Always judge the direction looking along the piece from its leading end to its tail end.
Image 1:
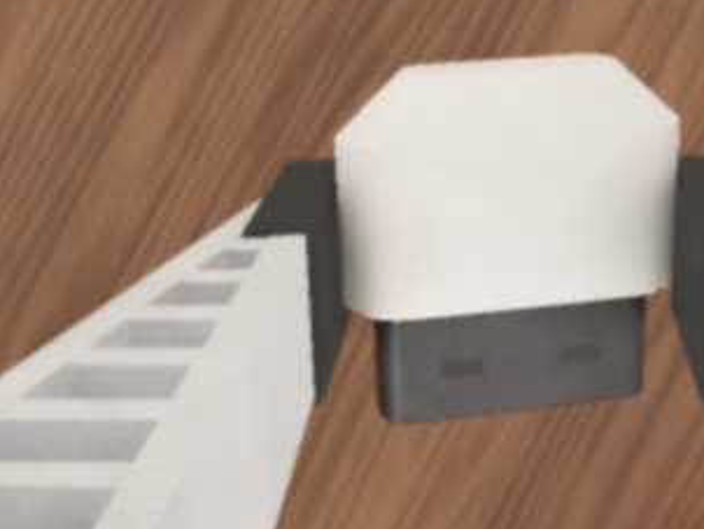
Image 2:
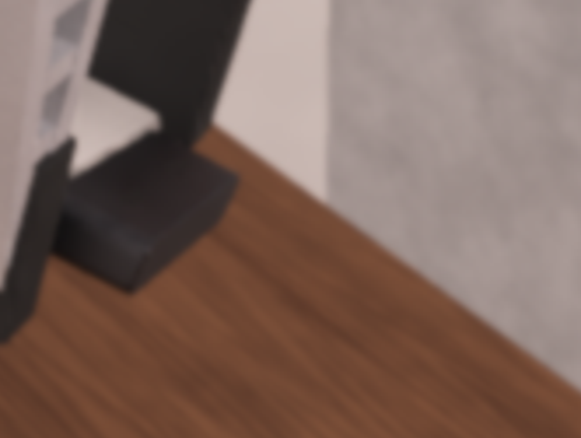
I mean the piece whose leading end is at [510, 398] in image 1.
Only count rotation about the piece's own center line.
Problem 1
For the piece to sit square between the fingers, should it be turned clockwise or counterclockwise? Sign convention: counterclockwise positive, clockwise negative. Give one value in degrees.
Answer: 17
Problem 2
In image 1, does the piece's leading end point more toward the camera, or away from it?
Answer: away
